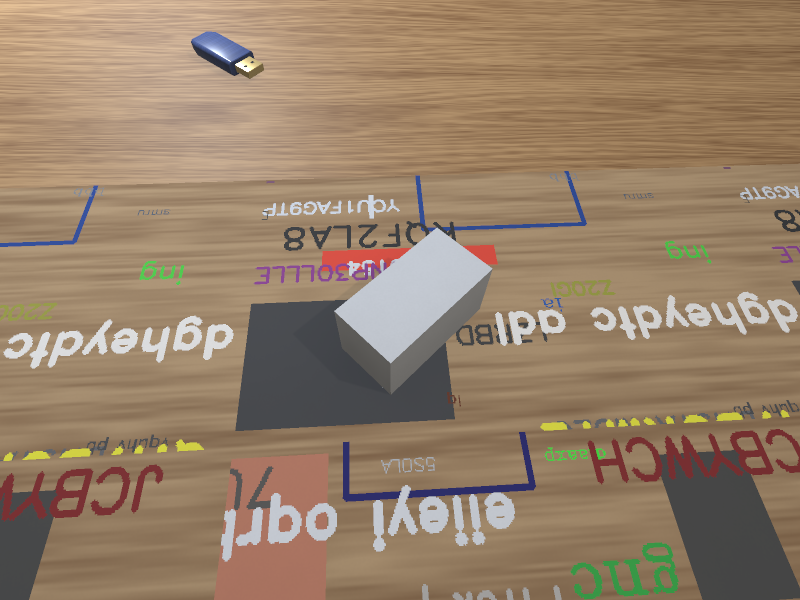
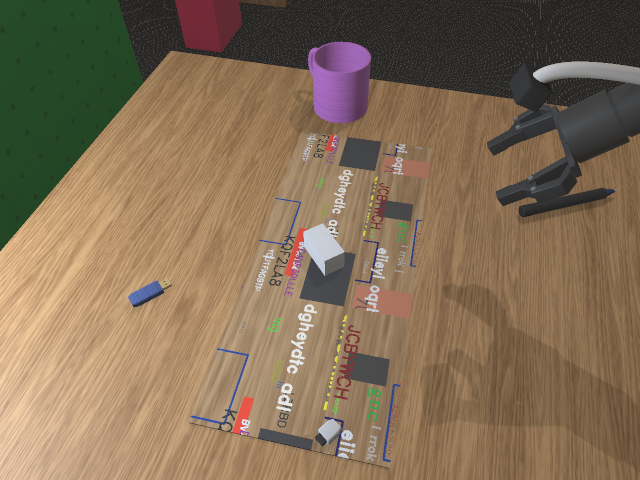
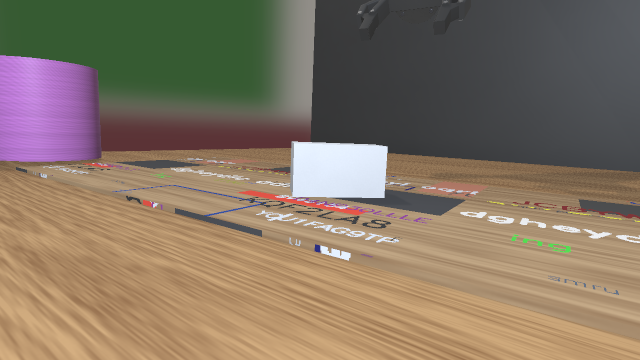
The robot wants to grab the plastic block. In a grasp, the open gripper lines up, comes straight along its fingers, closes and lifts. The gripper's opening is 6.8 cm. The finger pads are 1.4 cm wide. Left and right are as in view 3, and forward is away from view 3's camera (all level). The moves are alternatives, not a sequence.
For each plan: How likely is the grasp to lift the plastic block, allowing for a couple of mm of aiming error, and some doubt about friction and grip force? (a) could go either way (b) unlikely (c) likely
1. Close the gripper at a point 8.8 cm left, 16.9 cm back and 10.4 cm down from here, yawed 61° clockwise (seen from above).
b
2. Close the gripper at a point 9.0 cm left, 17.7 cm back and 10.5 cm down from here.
b
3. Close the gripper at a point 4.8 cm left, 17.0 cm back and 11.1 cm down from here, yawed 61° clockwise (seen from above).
a
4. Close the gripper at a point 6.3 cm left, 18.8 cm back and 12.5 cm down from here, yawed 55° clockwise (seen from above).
c
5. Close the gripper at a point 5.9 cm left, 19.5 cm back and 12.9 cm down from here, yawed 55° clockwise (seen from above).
b
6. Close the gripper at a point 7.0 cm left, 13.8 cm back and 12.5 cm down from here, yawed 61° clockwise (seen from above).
b
